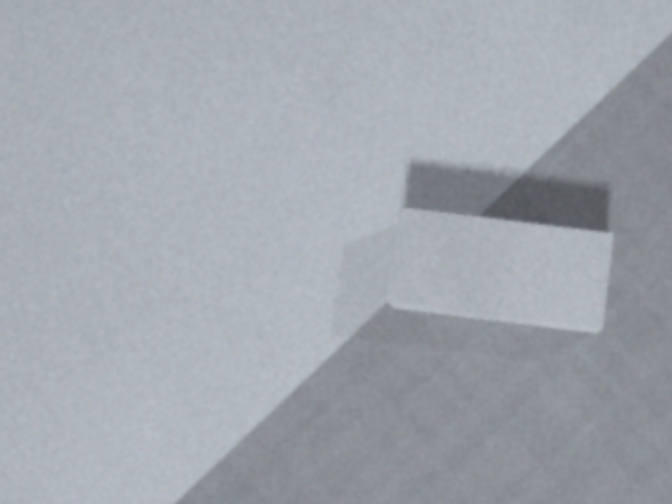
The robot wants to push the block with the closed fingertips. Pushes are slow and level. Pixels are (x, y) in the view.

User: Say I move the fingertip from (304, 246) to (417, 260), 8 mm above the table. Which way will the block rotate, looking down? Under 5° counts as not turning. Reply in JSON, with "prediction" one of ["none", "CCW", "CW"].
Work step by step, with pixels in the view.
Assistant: In the view, it goes mostly right.
The center of mass is at (500, 271).
The push's line passes through the center of mass.
Pushing right, through the center of mass, slides it with almost no turn.
Answer: {"prediction": "none"}
